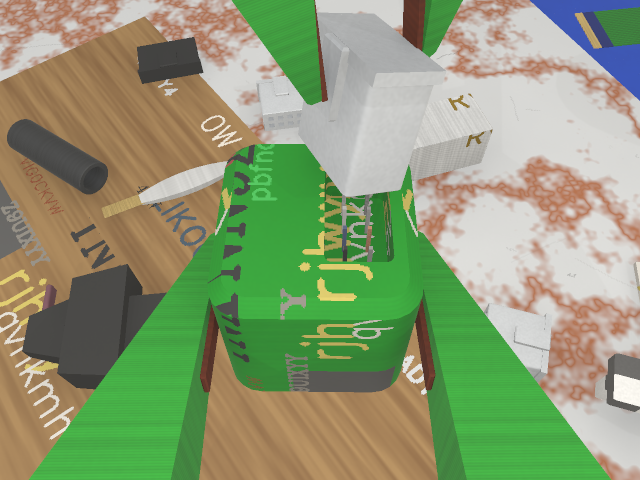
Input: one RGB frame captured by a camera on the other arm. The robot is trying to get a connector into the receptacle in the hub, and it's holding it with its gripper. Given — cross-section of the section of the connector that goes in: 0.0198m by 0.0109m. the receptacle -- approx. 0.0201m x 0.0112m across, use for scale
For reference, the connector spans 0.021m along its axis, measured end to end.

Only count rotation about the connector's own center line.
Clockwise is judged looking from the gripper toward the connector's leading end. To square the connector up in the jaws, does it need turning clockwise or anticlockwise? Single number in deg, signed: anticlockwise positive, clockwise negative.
-3
